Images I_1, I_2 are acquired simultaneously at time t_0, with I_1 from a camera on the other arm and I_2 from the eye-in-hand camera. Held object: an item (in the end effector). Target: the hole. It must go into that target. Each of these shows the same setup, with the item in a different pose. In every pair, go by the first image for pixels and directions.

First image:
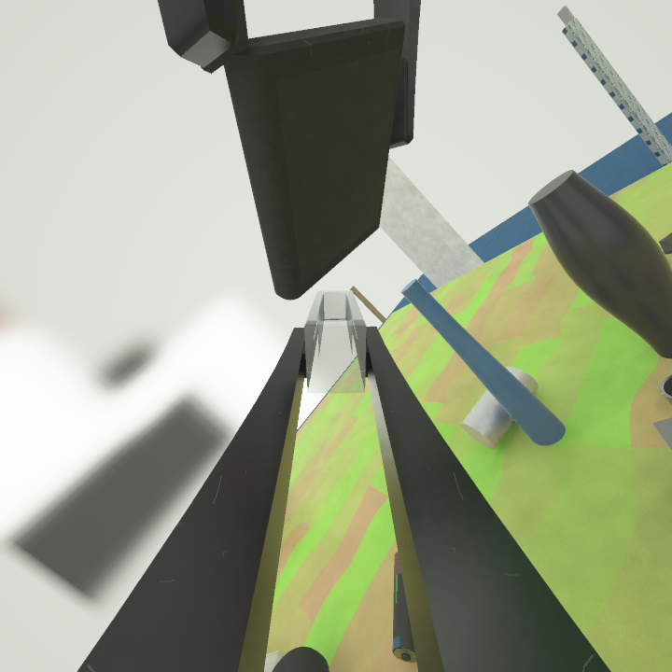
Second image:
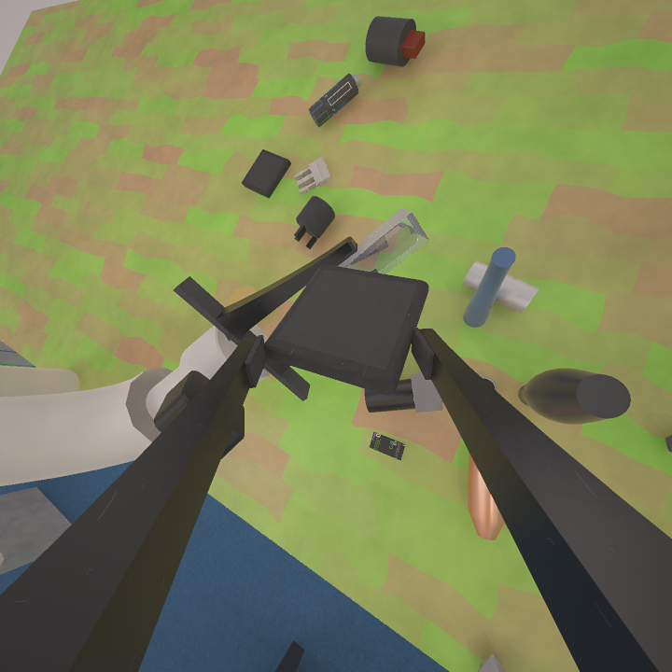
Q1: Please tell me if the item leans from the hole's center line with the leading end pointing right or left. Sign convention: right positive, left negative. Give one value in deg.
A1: 0

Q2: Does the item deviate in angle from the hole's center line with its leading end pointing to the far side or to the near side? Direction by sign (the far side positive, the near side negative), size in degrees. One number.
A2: 34

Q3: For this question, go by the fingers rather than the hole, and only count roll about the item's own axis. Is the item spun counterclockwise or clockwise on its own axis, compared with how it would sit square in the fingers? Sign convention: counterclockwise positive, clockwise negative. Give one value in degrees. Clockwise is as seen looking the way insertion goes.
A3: 5

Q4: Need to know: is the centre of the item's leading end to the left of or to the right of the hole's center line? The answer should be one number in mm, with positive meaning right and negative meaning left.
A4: 0

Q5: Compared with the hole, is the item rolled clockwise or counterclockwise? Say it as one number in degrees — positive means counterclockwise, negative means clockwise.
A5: -37

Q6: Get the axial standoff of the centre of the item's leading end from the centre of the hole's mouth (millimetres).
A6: 19 mm

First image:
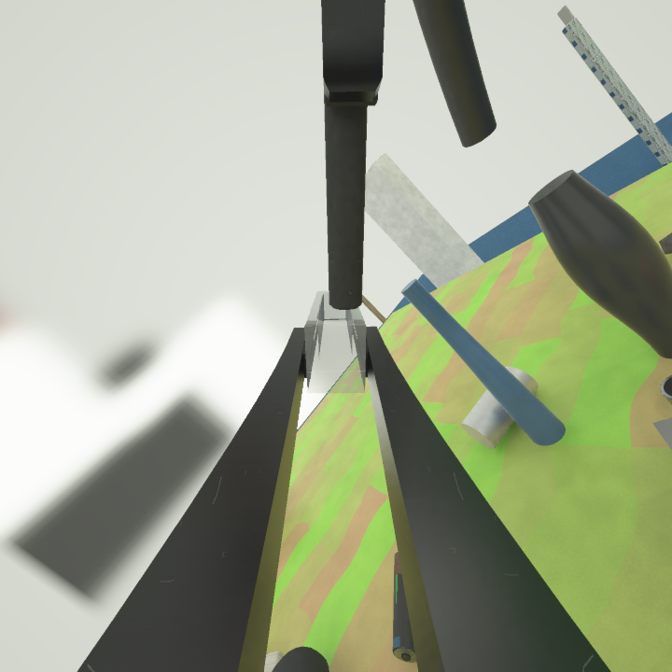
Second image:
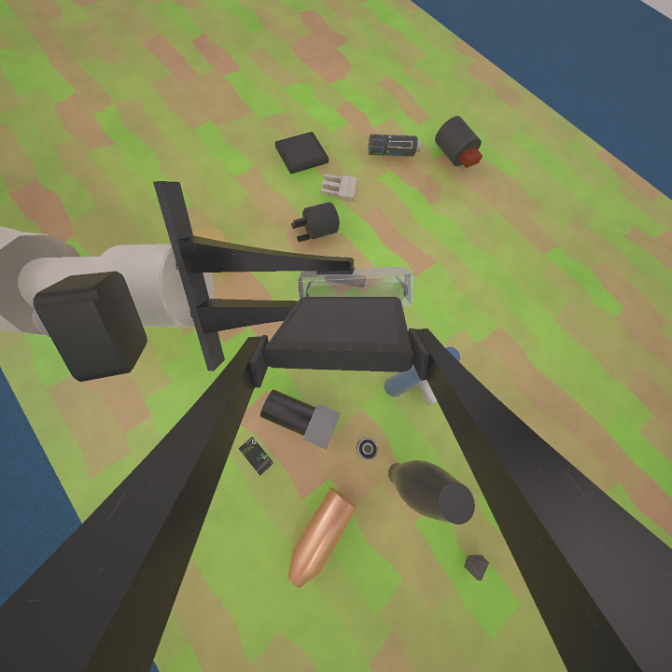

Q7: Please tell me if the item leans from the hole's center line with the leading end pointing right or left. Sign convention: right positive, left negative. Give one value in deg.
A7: 0

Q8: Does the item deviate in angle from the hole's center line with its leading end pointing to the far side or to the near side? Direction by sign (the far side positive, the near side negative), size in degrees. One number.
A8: 8

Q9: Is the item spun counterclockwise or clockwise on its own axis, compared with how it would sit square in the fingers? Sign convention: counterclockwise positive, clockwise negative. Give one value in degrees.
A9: 0

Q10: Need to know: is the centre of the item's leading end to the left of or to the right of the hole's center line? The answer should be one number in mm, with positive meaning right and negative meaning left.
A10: 3

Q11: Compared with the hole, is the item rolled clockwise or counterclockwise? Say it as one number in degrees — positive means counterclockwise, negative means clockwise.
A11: 0

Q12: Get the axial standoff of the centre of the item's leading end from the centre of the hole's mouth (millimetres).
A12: 8 mm

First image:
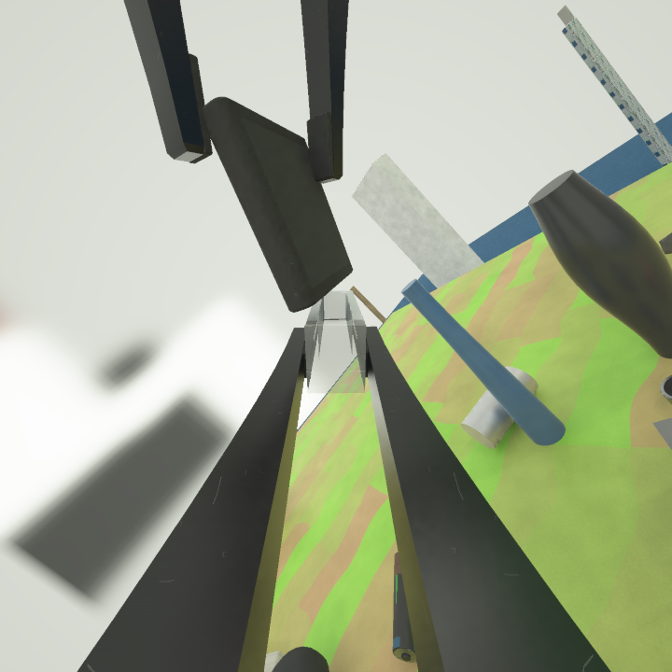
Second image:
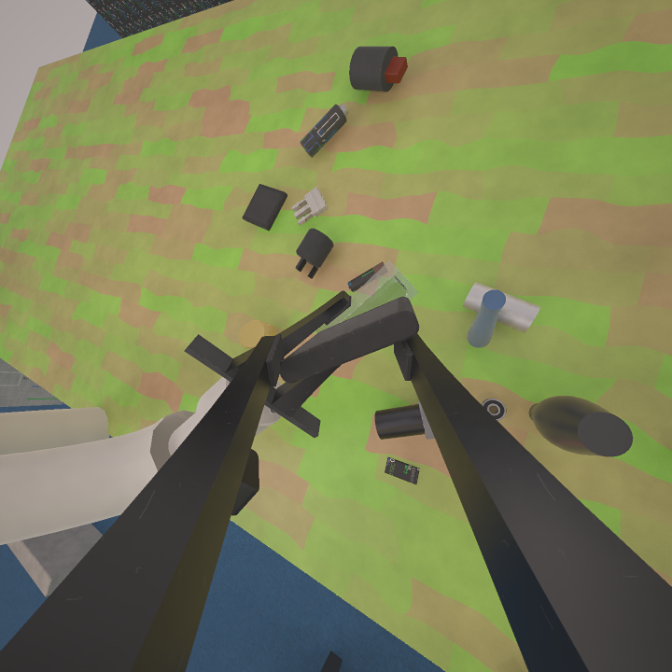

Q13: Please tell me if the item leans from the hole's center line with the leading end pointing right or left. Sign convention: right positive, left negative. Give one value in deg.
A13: 21

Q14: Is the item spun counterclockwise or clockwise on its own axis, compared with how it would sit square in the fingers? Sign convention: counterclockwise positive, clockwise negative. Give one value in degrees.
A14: 22

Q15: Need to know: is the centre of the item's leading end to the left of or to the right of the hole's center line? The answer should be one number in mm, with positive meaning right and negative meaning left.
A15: -3

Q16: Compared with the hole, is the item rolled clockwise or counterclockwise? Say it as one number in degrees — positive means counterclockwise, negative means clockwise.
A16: -18

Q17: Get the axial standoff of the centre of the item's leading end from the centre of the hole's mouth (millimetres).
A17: 6 mm

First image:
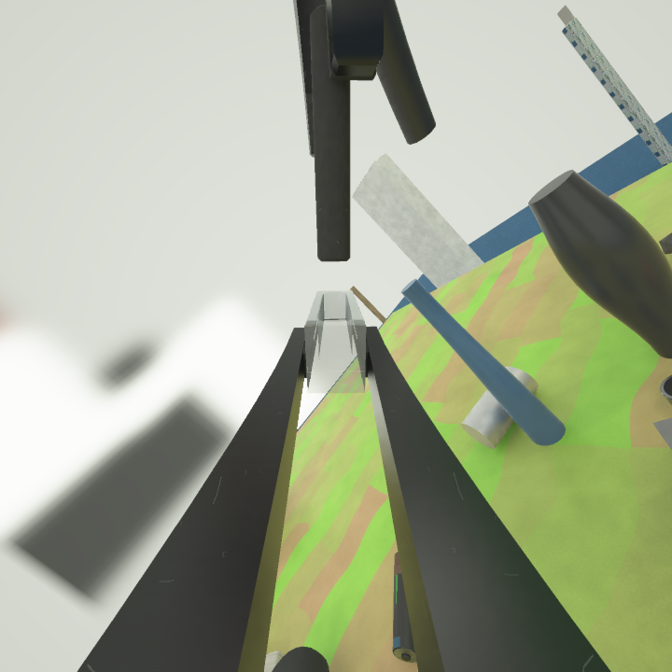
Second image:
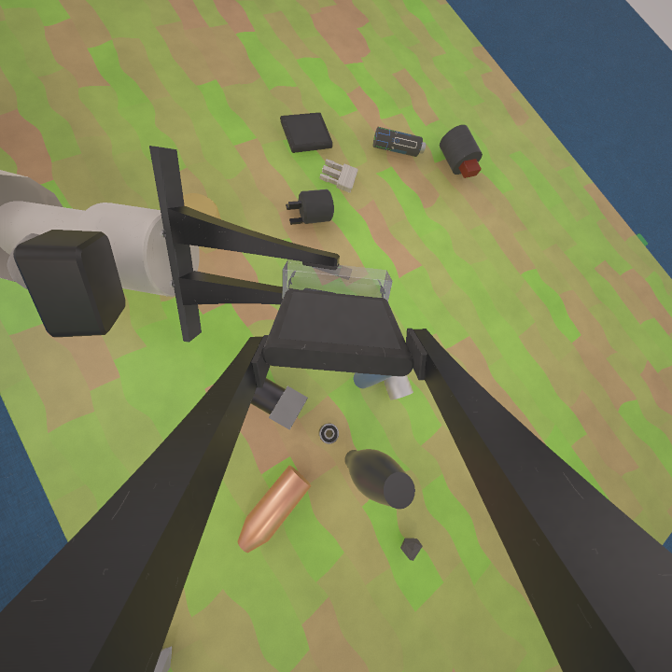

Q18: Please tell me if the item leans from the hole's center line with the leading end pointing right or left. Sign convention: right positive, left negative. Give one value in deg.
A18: 0

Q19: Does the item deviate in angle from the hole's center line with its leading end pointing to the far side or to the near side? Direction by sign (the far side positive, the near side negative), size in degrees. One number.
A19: 0

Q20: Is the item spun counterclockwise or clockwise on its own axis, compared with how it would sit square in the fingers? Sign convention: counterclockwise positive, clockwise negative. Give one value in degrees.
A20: -9

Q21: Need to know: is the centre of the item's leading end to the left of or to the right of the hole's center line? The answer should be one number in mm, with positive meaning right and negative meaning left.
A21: 0

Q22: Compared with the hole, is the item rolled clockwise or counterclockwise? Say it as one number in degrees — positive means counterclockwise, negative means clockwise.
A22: 0

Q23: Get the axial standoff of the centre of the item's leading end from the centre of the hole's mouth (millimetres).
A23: 18 mm

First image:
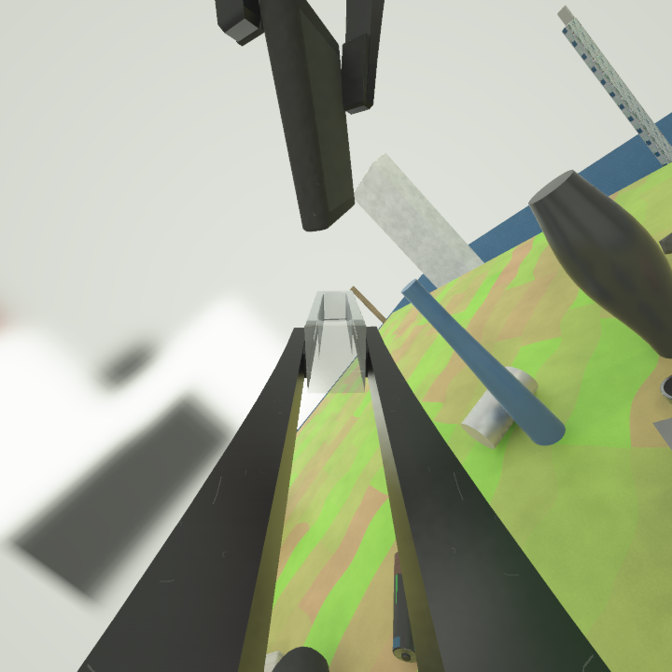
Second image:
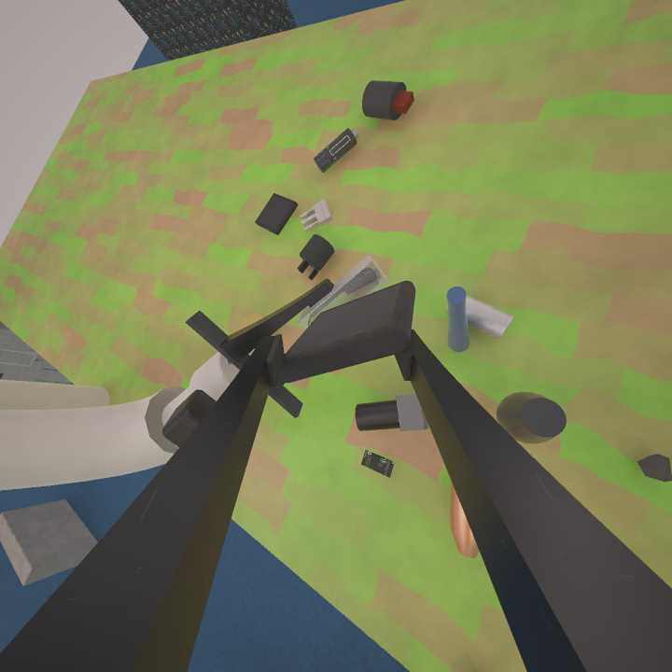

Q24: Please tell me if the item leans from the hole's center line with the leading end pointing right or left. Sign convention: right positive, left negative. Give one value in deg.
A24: 8

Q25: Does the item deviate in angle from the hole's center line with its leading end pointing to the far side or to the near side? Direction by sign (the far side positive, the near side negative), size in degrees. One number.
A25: 13

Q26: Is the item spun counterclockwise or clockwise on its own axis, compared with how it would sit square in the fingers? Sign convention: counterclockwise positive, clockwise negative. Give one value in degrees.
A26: 24

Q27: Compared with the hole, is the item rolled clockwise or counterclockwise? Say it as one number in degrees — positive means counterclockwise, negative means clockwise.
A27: -15

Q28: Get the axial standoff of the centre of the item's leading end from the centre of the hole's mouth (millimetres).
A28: 35 mm

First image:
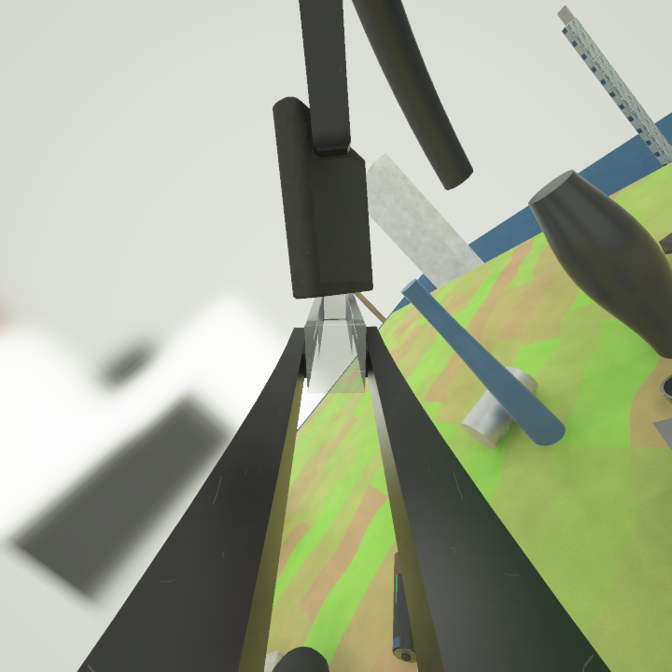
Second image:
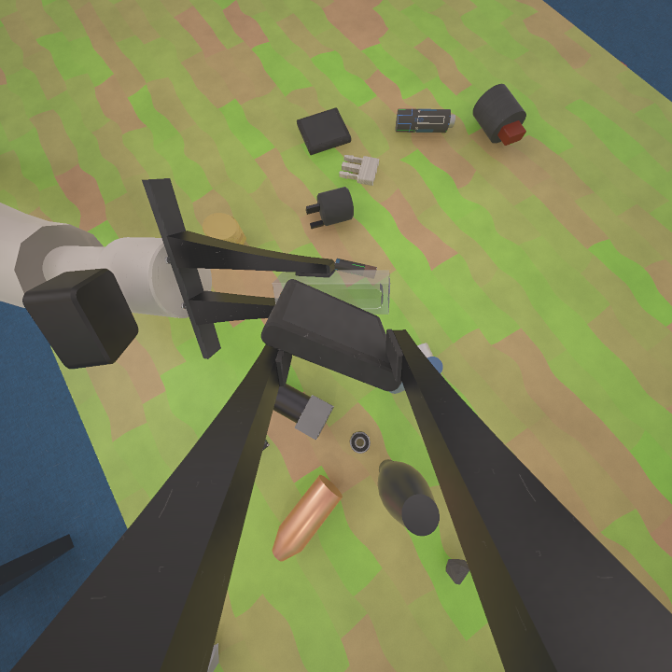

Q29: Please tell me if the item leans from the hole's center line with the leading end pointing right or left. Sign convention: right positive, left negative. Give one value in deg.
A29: 4

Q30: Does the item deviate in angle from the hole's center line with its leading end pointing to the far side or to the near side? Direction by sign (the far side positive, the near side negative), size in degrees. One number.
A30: -8

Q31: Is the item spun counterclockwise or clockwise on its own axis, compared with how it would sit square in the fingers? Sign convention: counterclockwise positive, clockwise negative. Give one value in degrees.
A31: -28

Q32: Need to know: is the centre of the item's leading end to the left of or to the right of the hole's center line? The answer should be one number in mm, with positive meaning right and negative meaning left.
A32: 2

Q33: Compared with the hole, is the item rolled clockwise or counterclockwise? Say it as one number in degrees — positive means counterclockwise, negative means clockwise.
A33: -28

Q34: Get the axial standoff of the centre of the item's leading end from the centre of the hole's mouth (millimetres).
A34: 3 mm
